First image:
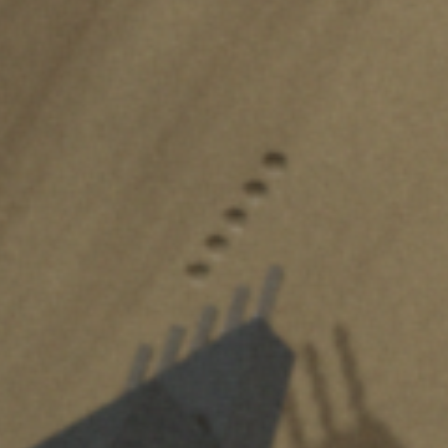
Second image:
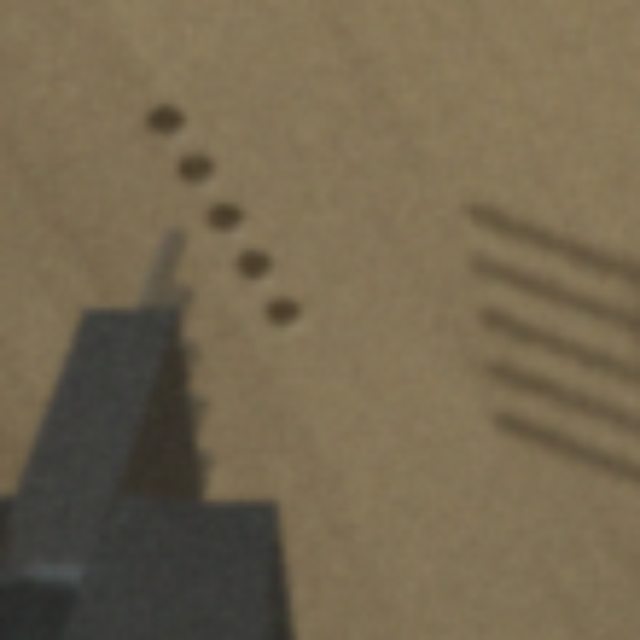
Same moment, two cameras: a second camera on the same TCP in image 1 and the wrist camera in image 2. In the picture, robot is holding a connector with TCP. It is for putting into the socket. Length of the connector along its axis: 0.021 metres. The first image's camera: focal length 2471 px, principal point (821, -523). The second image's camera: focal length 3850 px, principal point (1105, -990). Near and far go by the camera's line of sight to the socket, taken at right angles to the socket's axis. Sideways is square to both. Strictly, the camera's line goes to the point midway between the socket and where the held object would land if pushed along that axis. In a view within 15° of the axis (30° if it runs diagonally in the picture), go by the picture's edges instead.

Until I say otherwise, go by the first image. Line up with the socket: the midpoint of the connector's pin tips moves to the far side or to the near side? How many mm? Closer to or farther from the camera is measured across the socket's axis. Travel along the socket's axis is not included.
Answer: Near side, 0.1 mm
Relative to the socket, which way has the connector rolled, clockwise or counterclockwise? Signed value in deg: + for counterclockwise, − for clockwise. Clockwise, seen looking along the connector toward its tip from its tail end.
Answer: -22
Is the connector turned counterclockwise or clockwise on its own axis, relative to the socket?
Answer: Clockwise
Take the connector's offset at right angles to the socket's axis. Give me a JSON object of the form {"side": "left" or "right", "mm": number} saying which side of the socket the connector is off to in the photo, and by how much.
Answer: {"side": "right", "mm": 0.8}
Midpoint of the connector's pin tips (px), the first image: (210, 311)
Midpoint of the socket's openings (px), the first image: (235, 219)
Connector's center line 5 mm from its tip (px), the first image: (192, 369)
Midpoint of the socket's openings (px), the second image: (227, 220)
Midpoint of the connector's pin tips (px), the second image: (188, 349)
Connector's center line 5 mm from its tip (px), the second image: (161, 433)
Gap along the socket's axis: 8.4 mm
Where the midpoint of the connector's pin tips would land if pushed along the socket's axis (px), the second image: (243, 214)
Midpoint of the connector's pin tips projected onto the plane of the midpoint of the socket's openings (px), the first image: (246, 225)
